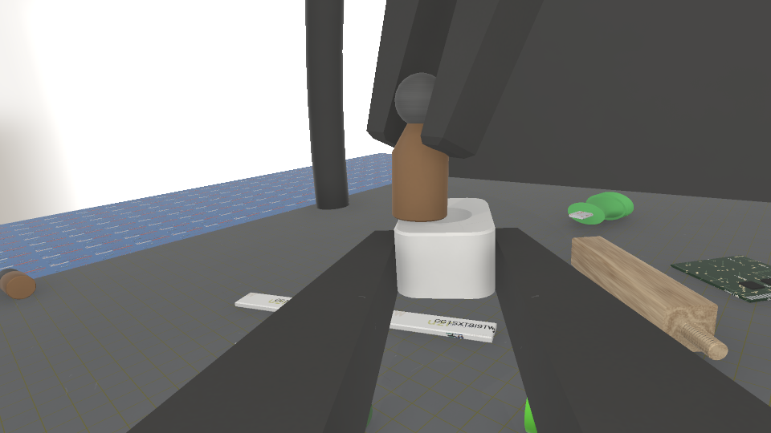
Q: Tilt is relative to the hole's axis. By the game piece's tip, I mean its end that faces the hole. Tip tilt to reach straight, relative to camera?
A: 2° away from the camera.

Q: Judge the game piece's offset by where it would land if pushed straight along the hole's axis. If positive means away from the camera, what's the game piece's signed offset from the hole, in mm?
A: -3 mm

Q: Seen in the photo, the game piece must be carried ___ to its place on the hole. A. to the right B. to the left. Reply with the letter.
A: A

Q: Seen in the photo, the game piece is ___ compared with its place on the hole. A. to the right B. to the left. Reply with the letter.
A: B

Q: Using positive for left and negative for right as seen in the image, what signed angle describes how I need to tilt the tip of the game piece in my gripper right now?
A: -3°

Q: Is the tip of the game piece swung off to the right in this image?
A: No.

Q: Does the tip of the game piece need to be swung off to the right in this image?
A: Yes.
